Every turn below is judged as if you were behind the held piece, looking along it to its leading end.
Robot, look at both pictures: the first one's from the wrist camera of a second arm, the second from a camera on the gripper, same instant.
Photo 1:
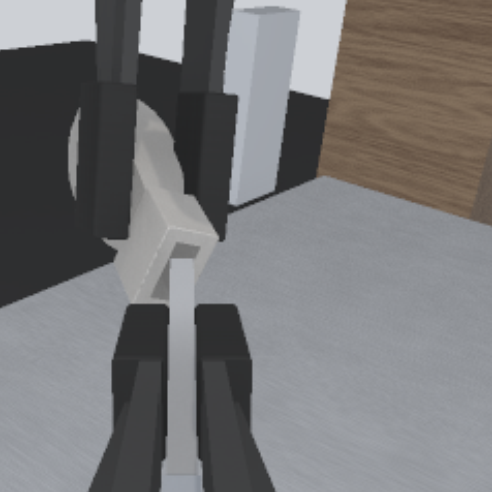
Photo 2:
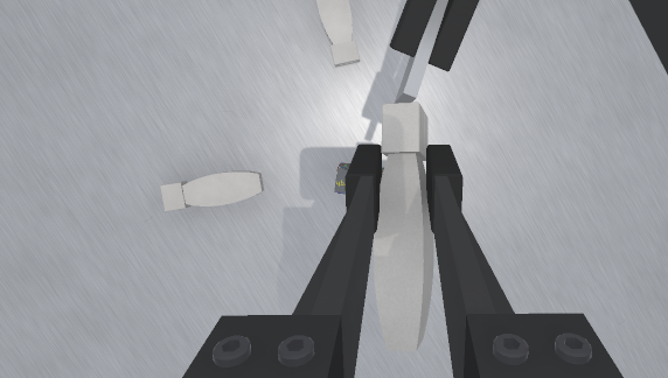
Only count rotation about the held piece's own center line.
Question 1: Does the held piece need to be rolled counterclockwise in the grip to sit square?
No
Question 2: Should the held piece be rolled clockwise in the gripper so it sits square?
Yes
